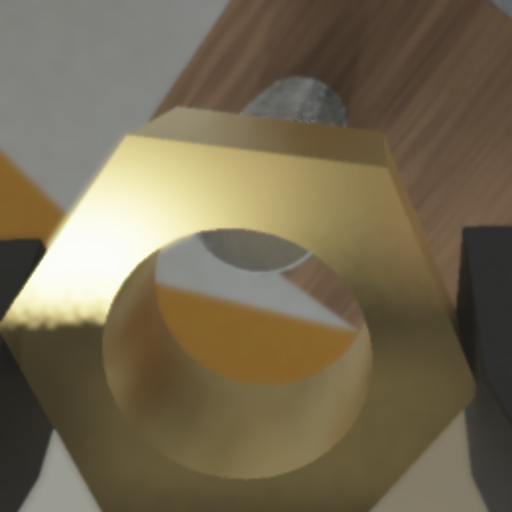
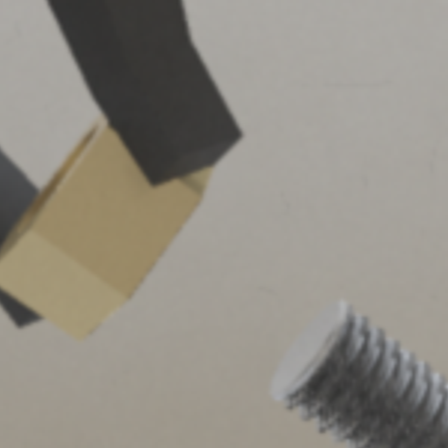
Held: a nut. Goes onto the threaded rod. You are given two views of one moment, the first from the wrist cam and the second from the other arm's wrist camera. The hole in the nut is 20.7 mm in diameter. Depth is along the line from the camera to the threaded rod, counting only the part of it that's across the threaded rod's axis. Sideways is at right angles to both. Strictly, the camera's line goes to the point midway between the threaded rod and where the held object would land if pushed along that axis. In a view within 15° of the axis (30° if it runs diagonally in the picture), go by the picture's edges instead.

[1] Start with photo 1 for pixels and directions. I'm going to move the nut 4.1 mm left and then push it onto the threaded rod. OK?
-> Yes. It's already straight, so go ahead.
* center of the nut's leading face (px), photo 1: x=262, y=286
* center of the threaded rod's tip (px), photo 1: x=257, y=204
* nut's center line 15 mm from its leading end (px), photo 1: x=239, y=349
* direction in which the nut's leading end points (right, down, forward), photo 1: [0.07, -0.29, 0.95]
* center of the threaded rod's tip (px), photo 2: x=305, y=347
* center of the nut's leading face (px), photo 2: x=151, y=246
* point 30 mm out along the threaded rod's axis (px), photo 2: x=148, y=232
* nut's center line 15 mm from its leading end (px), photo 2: x=69, y=186
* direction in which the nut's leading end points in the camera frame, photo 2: [0.74, 0.55, 0.39]
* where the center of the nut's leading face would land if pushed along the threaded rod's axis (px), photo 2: x=295, y=351
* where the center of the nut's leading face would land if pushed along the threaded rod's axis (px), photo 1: x=288, y=214
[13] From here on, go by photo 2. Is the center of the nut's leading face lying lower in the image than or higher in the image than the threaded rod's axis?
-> lower
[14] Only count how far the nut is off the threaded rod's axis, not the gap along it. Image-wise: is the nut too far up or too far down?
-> Too far down
